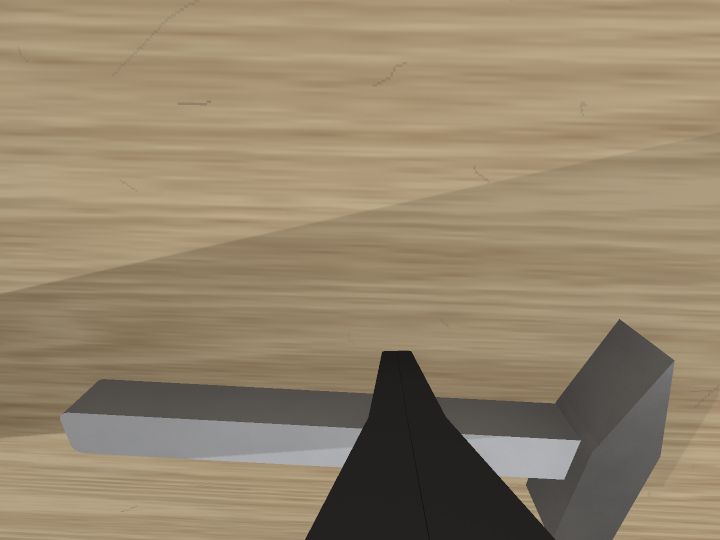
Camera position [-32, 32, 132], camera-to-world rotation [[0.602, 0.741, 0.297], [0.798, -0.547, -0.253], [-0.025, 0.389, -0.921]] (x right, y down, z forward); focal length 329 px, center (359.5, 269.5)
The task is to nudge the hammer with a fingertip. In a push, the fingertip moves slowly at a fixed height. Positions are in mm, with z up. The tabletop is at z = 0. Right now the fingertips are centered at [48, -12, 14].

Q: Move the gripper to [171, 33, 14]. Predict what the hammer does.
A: It slides along with almost no turn.

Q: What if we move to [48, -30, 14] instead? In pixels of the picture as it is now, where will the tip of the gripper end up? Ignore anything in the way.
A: [363, 374]

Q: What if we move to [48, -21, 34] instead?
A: [379, 398]

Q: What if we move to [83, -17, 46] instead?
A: [444, 476]
